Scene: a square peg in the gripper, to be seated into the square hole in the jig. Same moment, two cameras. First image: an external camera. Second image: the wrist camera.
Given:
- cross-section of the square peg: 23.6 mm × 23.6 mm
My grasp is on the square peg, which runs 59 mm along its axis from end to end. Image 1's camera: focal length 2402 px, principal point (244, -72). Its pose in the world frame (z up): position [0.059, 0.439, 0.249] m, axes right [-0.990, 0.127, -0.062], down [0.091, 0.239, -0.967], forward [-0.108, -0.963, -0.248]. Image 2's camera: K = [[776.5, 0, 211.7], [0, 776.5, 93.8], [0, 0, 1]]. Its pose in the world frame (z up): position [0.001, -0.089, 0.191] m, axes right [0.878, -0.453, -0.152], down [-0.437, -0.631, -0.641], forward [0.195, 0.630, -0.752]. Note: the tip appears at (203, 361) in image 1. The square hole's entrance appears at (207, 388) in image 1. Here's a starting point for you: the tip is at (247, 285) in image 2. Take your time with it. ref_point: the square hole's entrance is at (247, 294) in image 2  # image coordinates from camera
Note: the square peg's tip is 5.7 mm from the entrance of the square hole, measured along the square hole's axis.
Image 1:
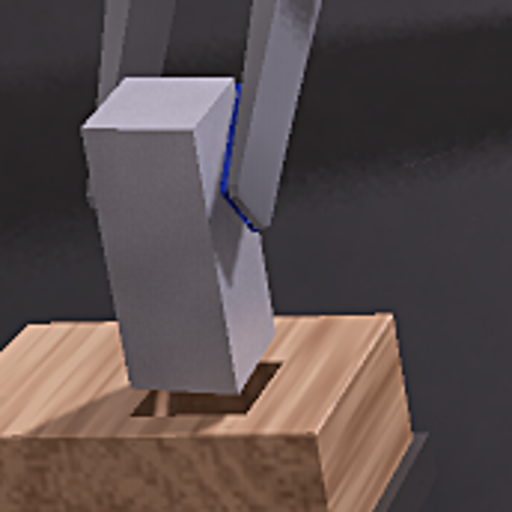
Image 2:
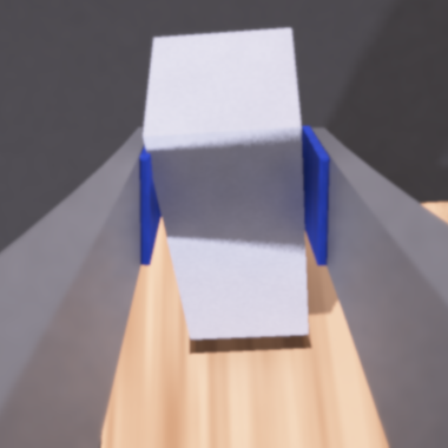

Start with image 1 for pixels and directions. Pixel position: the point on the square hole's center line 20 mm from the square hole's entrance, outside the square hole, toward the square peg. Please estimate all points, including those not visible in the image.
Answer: (191, 298)
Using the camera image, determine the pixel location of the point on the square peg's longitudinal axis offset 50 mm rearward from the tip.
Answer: (165, 141)
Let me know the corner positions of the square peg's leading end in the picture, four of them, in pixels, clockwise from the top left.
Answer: (171, 329), (275, 334), (238, 394), (130, 388)
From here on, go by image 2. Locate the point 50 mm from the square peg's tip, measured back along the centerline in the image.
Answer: (226, 117)
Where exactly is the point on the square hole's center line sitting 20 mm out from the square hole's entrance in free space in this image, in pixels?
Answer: (245, 248)
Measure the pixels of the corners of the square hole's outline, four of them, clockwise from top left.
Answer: (188, 245), (299, 240), (312, 348), (189, 354)
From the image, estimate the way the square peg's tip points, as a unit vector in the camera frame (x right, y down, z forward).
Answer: [0.10, 0.73, 0.68]
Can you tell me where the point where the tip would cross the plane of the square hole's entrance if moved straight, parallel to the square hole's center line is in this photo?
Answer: (248, 298)
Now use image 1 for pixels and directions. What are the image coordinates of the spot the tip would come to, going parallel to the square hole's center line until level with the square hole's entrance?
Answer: (208, 386)
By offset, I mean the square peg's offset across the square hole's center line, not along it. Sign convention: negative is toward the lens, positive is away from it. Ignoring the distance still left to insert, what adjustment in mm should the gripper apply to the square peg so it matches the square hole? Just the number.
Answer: -0.9
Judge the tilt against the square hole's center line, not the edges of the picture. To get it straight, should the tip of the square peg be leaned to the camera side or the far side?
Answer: Lean it 7° to the camera side.
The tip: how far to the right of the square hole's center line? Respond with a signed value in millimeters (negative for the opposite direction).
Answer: 0.2
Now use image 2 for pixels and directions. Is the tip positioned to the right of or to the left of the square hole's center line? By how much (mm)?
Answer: right, 0.2 mm
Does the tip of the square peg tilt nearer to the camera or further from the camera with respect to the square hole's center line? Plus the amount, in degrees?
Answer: nearer, 7°
